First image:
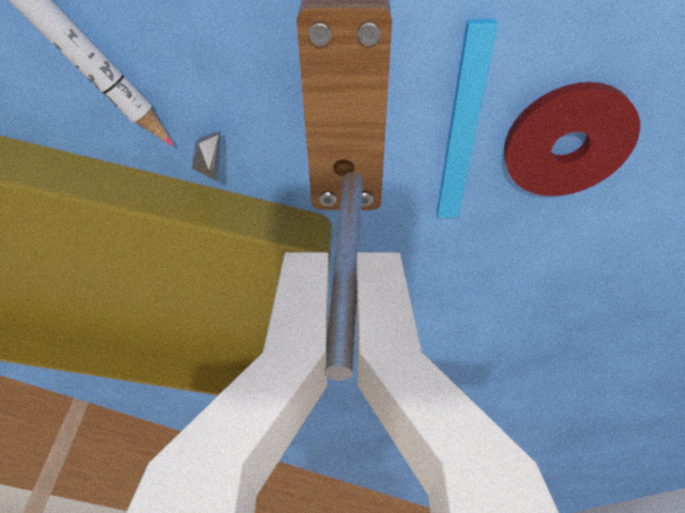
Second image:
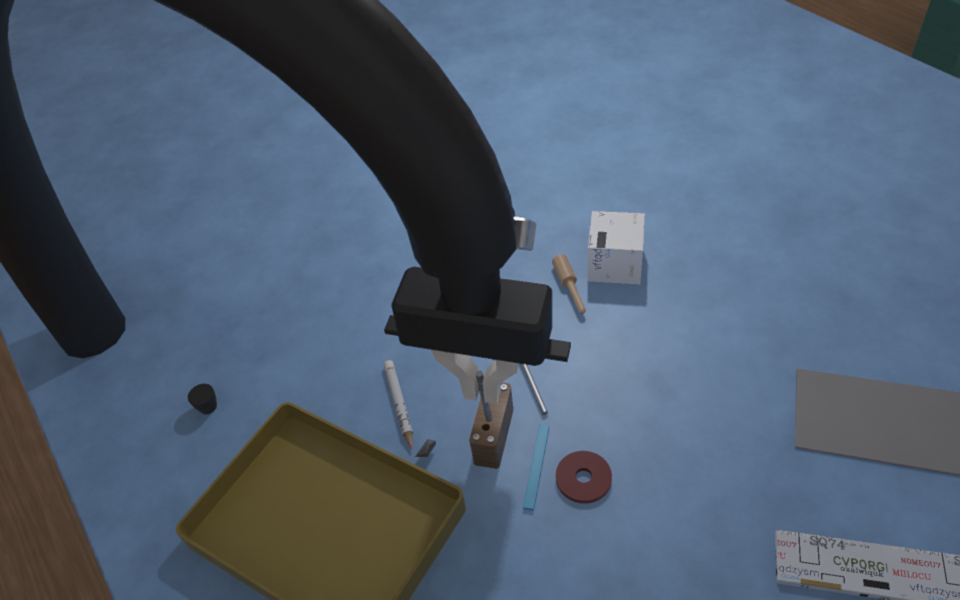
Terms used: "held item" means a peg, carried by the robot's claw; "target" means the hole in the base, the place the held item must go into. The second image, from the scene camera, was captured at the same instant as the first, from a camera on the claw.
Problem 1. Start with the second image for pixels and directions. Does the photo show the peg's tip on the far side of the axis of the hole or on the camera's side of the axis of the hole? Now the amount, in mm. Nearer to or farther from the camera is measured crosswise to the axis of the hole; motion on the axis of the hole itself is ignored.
far side, 1 mm

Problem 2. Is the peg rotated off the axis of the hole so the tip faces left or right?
right

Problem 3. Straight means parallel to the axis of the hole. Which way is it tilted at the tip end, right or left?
right
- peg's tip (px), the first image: (352, 180)
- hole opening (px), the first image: (343, 169)
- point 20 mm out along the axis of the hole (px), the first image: (341, 213)
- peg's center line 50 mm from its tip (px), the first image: (341, 324)
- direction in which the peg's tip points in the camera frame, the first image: [0.06, -0.73, 0.68]
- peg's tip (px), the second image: (488, 419)
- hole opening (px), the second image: (485, 427)
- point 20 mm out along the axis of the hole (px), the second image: (483, 413)
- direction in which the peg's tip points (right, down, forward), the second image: [0.13, 0.66, 0.74]
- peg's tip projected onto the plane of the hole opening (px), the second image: (489, 425)
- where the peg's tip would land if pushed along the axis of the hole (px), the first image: (353, 162)

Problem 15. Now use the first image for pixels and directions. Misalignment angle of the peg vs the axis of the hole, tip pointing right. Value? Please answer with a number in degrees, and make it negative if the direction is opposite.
2.0

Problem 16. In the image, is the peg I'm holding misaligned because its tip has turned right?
Yes
